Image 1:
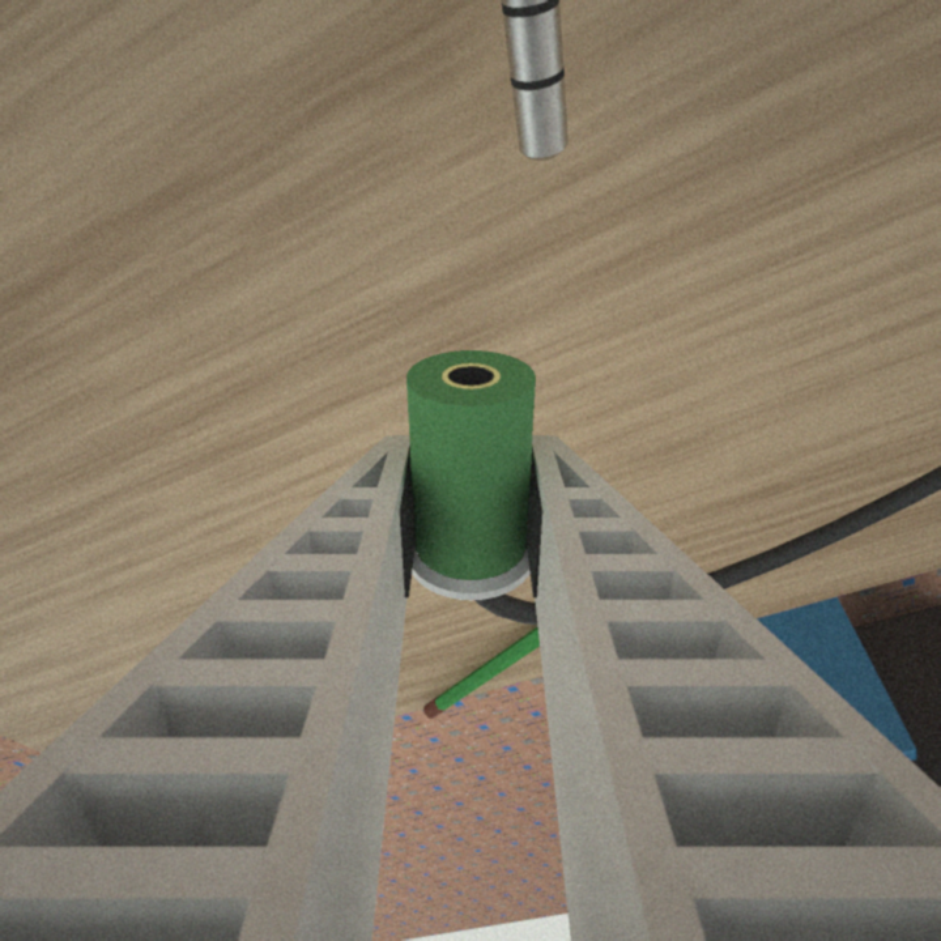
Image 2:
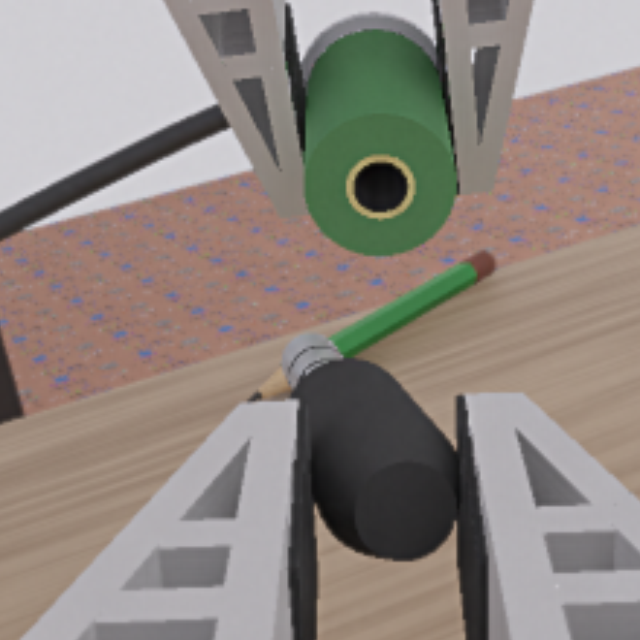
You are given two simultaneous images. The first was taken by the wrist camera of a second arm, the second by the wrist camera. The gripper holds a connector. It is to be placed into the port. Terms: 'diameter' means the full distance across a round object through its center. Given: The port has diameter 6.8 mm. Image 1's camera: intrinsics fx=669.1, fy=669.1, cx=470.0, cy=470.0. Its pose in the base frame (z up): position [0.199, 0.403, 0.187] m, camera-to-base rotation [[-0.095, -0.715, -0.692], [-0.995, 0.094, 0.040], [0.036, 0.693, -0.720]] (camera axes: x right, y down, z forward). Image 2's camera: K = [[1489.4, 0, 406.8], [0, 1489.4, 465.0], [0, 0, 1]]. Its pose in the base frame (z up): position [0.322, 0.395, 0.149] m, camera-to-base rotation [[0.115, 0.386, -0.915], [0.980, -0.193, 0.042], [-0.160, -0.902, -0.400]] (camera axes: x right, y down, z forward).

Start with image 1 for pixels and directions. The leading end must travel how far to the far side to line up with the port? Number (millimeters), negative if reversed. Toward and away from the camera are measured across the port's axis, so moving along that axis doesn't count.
-6.9
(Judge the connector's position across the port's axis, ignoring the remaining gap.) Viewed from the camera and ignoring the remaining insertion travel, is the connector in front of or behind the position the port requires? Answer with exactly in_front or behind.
behind
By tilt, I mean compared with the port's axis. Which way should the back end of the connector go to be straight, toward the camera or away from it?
Away from the camera, by 19°.
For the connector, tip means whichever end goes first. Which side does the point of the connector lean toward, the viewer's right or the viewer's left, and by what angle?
The viewer's right, 9°
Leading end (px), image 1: x=544, y=151
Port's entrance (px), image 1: x=471, y=375
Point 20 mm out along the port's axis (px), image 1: x=471, y=233
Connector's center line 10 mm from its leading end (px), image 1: x=536, y=68
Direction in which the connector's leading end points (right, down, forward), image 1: [0.17, 0.61, 0.77]
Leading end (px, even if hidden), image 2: x=309, y=360
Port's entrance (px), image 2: x=380, y=187
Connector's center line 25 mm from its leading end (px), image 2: x=340, y=408
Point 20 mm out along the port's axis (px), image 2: x=385, y=260
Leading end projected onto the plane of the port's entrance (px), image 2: x=312, y=244
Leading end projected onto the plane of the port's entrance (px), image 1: x=532, y=357
